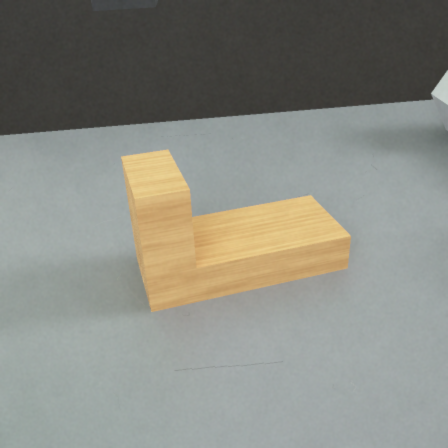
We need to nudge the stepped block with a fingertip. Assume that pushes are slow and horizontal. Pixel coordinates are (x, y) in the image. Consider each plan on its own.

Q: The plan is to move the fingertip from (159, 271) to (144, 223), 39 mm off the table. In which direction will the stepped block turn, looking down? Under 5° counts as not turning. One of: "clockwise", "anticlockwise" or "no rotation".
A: clockwise

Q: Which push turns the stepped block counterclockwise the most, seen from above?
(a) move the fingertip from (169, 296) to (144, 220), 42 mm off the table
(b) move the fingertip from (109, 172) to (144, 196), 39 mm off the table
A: (b)

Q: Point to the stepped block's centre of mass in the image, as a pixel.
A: (214, 236)

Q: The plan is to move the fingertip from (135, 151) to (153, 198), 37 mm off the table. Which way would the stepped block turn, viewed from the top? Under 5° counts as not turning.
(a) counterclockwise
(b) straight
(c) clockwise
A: a

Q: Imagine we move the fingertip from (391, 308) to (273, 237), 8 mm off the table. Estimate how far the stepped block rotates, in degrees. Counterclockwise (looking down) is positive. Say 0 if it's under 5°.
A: 37

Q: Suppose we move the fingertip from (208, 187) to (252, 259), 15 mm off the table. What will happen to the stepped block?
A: It slides, and turns clockwise by about 55° (seen from above).

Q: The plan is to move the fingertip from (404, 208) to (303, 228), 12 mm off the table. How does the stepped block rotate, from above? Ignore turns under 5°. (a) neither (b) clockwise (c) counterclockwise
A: a
